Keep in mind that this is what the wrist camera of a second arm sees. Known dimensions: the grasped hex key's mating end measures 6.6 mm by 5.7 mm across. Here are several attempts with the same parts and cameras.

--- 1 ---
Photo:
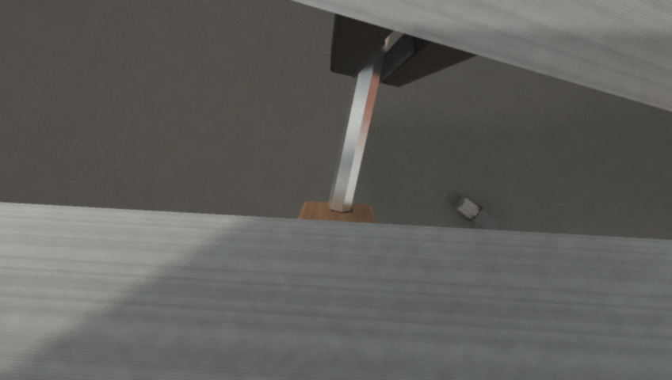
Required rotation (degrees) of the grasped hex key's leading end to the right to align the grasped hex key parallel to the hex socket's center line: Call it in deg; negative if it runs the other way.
8.5
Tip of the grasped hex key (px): [338, 209]

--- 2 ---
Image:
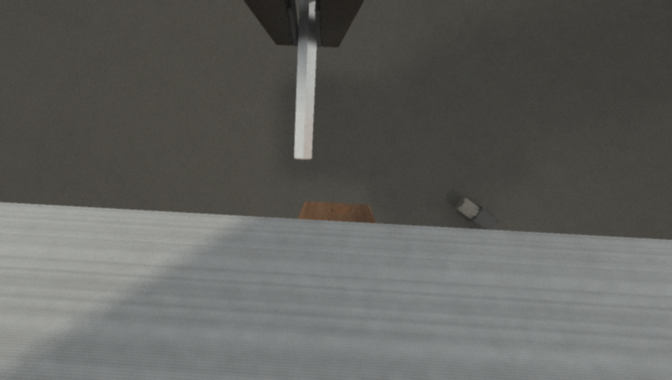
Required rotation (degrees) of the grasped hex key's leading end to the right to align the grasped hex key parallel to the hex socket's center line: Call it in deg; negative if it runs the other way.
0.4
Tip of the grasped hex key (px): [302, 158]

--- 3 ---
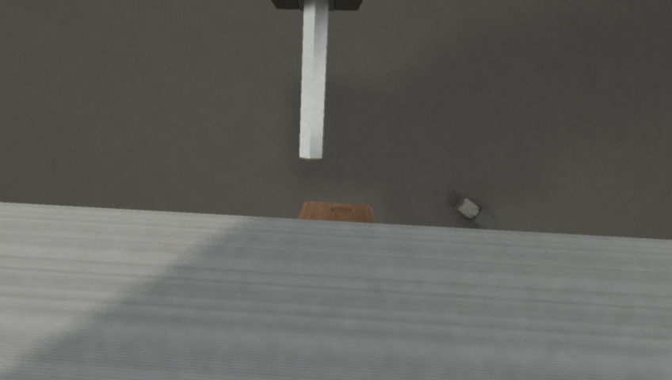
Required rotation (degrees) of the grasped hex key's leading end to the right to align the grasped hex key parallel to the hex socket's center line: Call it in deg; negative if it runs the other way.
0.0
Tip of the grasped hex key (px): [311, 158]

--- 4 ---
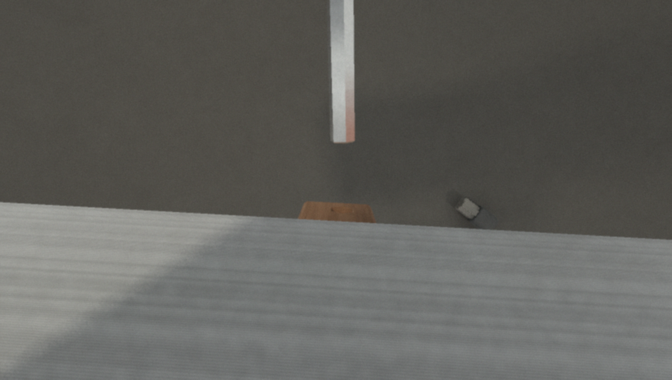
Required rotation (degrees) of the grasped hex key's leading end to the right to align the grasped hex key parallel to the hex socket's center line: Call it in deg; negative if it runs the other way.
-4.2
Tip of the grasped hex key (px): [342, 142]

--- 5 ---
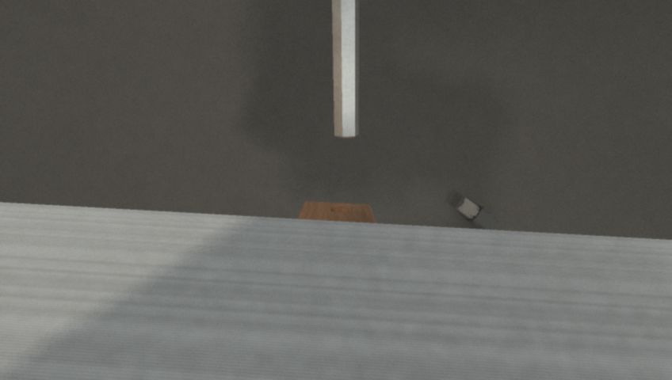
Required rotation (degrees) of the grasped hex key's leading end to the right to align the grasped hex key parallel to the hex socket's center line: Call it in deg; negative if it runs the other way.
-3.8
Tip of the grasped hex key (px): [346, 136]

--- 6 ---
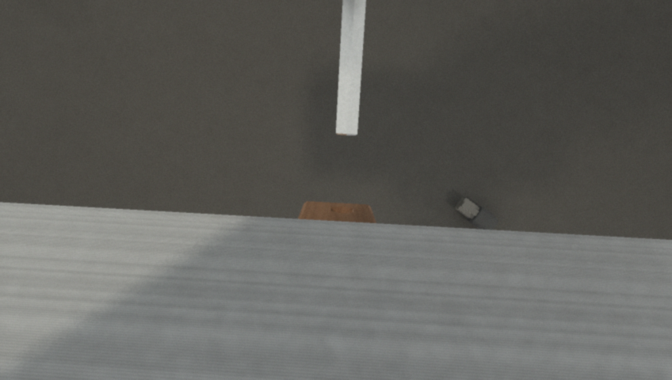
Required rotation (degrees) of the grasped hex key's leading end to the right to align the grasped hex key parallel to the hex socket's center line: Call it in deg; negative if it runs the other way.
0.0
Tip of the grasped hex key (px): [346, 134]

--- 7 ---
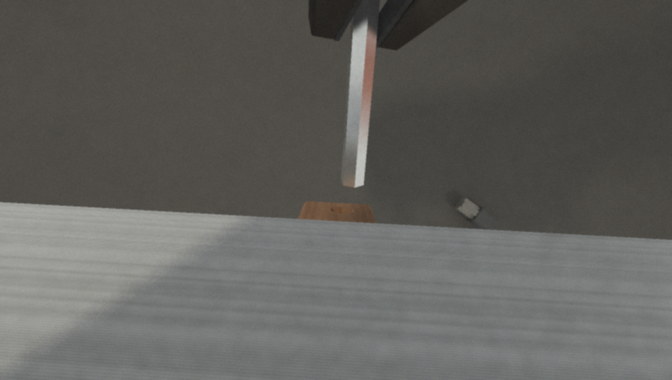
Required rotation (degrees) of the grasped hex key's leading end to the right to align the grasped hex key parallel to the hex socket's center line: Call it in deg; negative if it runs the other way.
0.5
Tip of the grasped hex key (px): [351, 184]

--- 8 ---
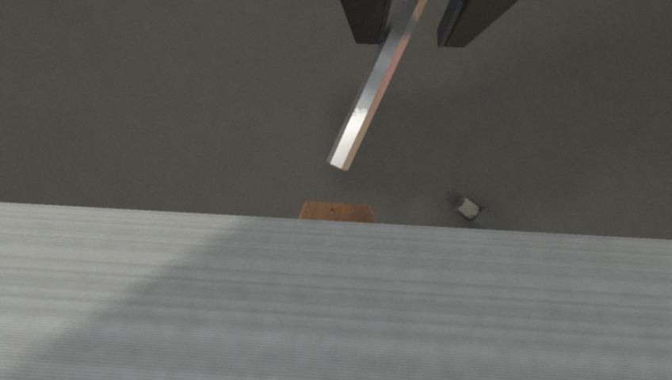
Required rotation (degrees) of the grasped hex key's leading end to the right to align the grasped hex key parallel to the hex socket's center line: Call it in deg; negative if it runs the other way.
21.5
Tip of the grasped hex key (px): [336, 166]
